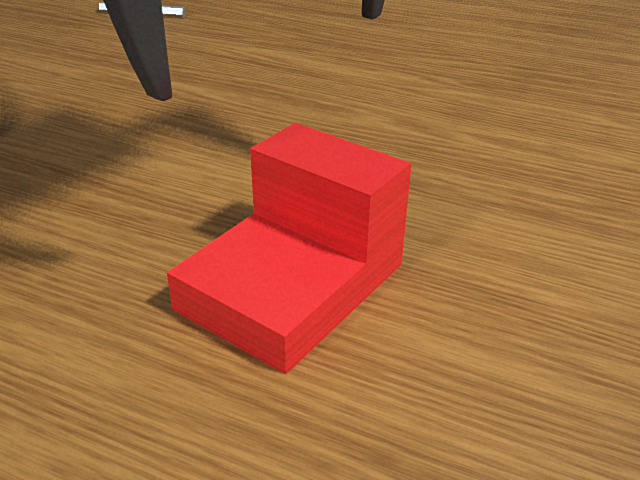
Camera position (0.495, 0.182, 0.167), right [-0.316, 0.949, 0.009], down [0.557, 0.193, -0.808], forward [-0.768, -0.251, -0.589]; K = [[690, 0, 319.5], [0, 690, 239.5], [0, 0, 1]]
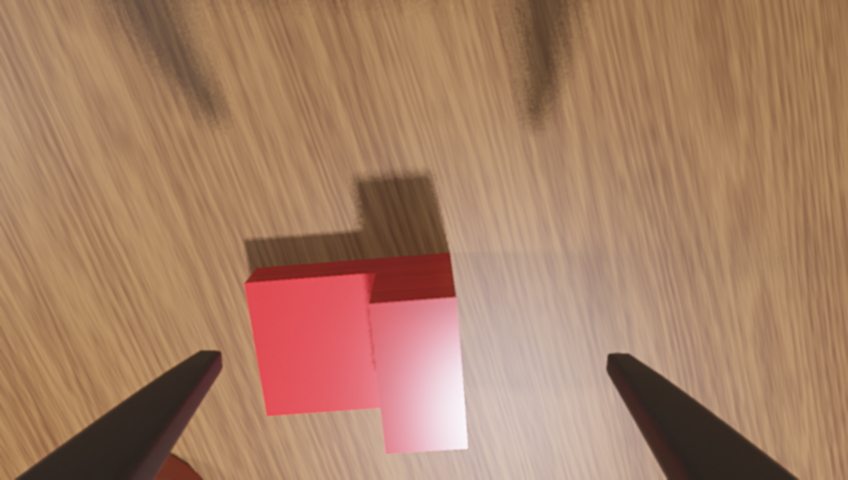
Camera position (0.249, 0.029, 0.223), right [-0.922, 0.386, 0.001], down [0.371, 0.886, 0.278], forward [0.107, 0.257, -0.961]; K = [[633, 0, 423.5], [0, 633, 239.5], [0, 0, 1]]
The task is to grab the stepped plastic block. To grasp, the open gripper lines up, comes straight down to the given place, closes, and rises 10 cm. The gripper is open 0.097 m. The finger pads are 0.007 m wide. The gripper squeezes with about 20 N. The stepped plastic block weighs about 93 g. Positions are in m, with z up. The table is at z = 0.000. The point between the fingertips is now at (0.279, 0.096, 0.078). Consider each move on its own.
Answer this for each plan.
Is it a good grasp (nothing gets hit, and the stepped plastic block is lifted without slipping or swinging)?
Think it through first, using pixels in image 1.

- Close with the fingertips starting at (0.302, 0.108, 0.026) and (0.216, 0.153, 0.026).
Open fingertips: (290, 217) and (455, 132)
Their height above the table: 0.026 m
Way in: clear.
The fingers overlap it by 0.019 m from their tips.
Width at the pads: 0.025 m
Once gripped, the pads press on it head-on.
Weight: about 93 g
Center of mass: (305, 238), 0.014 m horizontally from the middle of where it's gripped
The pads can hold that.
Answer: Yes

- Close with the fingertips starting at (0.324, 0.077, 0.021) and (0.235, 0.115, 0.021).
Open fingertips: (187, 245) and (360, 148)
Their height above the table: 0.021 m
Way in: clear.
The fingers overlap it by 0.024 m from their tips.
Width at the pads: 0.026 m
Once gripped, the pads press on it head-on.
Weight: about 93 g
Center of mass: (305, 238), 0.027 m horizontally from the middle of where it's gripped
The pads can hold that.
Answer: Yes

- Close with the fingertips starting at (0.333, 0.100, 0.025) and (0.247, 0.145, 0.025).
Open fingertips: (234, 266) and (422, 166)
Their height above the table: 0.025 m
Way in: clear.
The fingers overlap it by 0.021 m from their tips.
Width at the pads: 0.027 m
Once gripped, the pads press on it about 10° from head-on.
Weight: about 93 g
Center of mass: (305, 238), 0.016 m horizontally from the middle of where it's gripped
The pads can hold that.
Answer: Yes

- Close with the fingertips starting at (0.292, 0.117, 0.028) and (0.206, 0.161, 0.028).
Open fingertips: (322, 204) and (475, 122)
Their height above the table: 0.028 m
Way in: a finger hits the stepped plastic block at (318, 160).
Answer: No

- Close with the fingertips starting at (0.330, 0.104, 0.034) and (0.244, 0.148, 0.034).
Open fingertips: (249, 241) and (433, 143)
Their height above the table: 0.034 m
Way in: clear.
The fingers overlap it by 0.012 m from their tips.
Width at the pads: 0.027 m
Once gripped, the pads press on it about 10° from head-on.
Weight: about 93 g
Center of mass: (305, 238), 0.017 m horizontally from the middle of where it's gripped
The pads can hold that.
Answer: Yes
